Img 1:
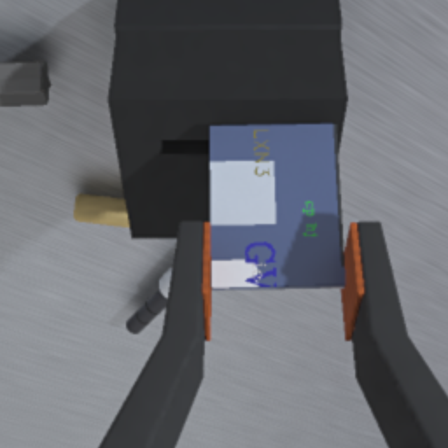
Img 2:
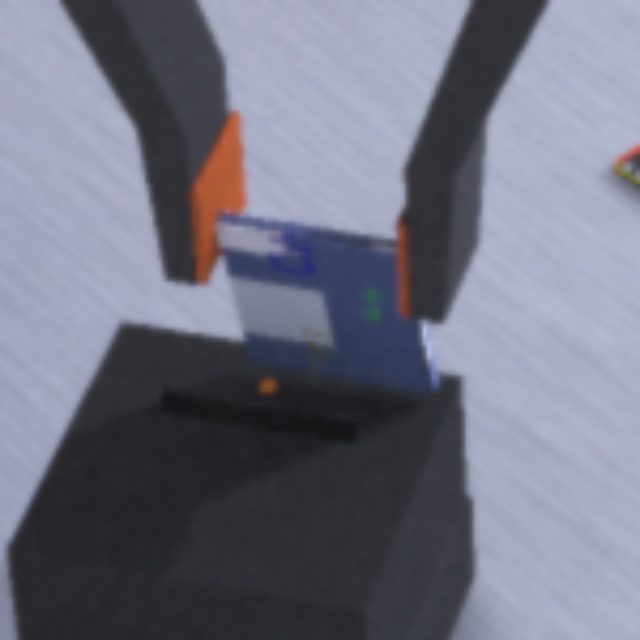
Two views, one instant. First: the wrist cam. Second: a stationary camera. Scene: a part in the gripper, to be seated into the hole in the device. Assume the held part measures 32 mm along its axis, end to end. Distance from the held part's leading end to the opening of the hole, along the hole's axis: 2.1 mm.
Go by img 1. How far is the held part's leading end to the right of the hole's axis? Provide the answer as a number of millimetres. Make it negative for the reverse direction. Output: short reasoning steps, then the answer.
Leading end at (272, 126), hole at (225, 148)
Gap along the axis ≈ 2.1 mm
Pushed straight in, it lands at (272, 118)
Its miss has a component of 47.7 px to the right
Scale that way ≈ 5.09 px/mm
Offset = 47.7 / 5.09 = 9.4 mm
Answer: 9.4
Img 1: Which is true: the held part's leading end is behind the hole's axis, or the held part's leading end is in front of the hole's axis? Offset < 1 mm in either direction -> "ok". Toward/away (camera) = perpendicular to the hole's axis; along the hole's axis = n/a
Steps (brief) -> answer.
Img 1: leading end at (272, 126), hole at (225, 148)
Img 2: leading end at (344, 371), hole at (256, 414)
Let g be the gap along the axis, d the offset away from img 1's camera, and s the offset to the right in img 1
s ≈ 9.4 mm
In img 1 it looks -4.1 mm out along the axis: 0.72 g + 0.69 d - 0.03 s = -4.1
In img 2 it looks 4.4 mm out along the axis: 0.75 g - 0.63 d - 0.21 s = 4.4
Solving: g = 2.1 mm, d = -7.7 mm
Answer: In front
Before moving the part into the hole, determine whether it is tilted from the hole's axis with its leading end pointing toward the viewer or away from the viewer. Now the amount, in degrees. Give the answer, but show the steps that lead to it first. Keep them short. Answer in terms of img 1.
Leading end at (272, 126)
30 mm back along its center line: (278, 277)
If it were straight, that would be at (277, 253)
The difference has a component of 30.2 px away from the viewer
At about 3.29 px/mm, that's 30.2 / 3.29 = 9.2 mm
Its rear end leans asin(9.2 / 30) = 18° that way, so its leading end points toward the viewer
Answer: Toward, 18 degrees
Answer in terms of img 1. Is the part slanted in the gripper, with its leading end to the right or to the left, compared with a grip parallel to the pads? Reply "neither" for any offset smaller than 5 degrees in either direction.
neither
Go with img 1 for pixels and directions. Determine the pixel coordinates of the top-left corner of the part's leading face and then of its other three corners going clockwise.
(209, 125), (336, 123), (335, 128), (210, 130)
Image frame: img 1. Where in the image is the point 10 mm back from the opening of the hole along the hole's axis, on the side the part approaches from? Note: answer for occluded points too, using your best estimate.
(225, 186)
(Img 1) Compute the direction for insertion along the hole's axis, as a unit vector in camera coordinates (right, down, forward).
[0.01, -0.84, 0.55]
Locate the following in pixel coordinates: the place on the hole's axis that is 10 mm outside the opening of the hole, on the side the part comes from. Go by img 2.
(251, 353)
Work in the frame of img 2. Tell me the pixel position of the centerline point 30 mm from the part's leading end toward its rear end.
(315, 241)
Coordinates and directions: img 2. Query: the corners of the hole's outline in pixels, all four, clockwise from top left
(161, 388), (360, 420), (351, 441), (151, 408)
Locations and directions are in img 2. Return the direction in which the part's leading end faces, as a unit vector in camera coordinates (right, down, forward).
[0.08, 0.54, 0.84]
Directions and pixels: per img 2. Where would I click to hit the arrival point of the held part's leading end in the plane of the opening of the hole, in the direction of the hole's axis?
(345, 384)
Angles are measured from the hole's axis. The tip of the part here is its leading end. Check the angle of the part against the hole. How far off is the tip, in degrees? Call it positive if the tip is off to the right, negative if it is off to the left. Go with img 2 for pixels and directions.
+5°
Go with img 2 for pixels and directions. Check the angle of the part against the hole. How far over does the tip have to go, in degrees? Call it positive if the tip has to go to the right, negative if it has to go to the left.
-5°
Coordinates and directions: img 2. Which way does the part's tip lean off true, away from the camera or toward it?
Away
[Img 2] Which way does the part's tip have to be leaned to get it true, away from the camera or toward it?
Toward
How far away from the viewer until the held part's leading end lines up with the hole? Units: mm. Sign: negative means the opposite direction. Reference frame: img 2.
-4.5
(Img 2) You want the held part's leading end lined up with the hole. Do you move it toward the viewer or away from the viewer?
Toward
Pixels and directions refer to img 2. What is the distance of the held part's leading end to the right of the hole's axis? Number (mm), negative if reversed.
11.3
